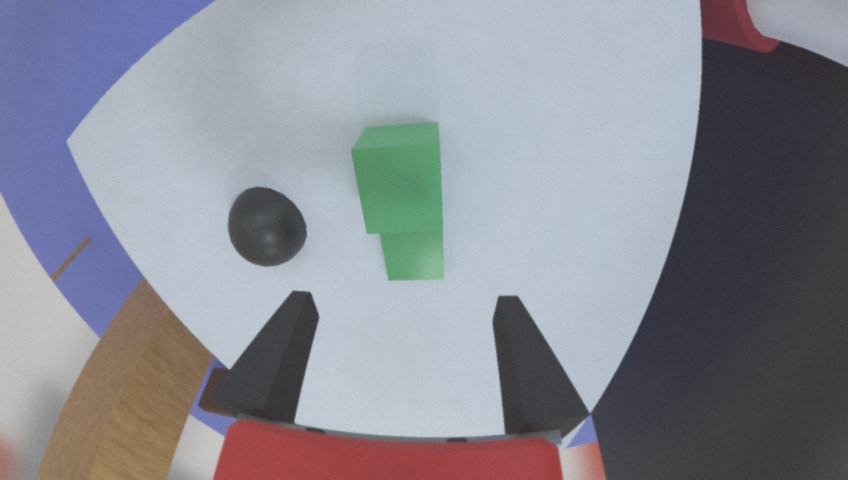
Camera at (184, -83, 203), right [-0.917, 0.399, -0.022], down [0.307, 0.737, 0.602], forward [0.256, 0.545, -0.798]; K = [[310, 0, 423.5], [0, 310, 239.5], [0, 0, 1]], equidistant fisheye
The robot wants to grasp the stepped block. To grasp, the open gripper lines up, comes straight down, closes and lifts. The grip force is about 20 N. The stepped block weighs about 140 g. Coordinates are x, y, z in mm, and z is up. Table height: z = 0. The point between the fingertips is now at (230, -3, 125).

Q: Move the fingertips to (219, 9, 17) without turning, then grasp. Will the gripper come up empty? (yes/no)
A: yes

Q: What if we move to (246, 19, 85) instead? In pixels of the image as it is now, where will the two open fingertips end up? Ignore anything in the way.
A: (334, 280) and (465, 283)

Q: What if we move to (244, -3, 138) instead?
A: (281, 334) and (462, 344)
